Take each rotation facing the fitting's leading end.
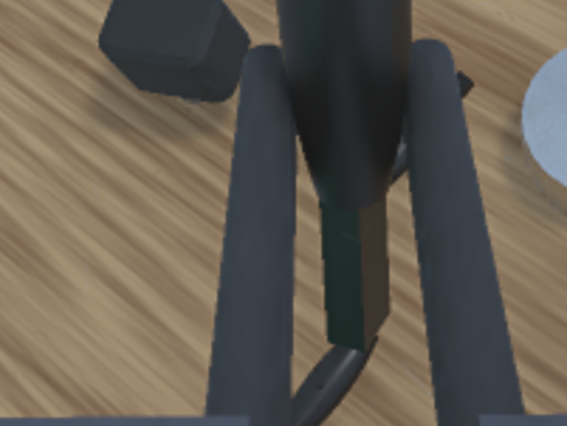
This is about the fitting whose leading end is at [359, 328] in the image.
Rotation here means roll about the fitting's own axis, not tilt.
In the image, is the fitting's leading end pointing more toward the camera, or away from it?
away
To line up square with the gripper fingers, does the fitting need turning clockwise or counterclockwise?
clockwise
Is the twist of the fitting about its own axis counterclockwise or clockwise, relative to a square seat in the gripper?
counterclockwise
